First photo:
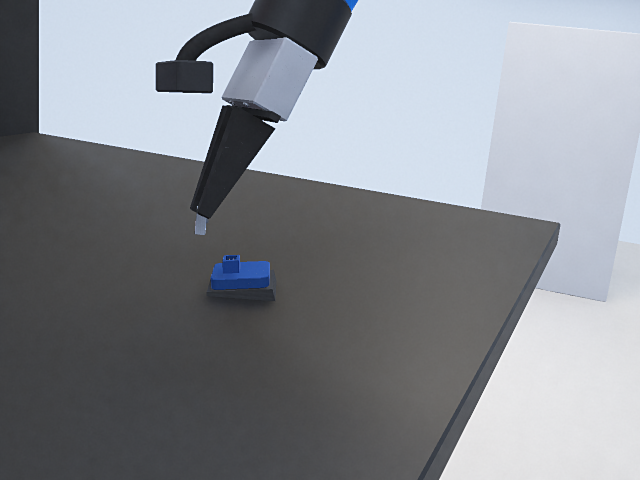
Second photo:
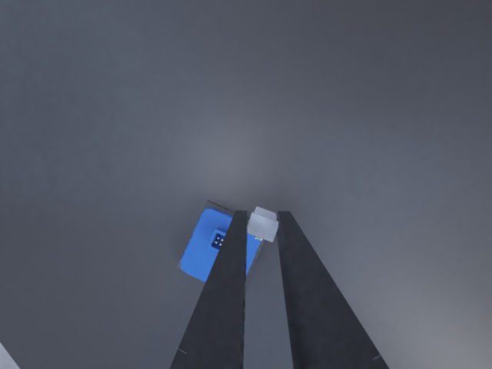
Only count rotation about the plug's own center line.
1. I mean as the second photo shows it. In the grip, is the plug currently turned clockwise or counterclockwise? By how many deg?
18° clockwise
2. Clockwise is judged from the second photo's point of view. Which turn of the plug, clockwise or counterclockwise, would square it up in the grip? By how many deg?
18° counterclockwise
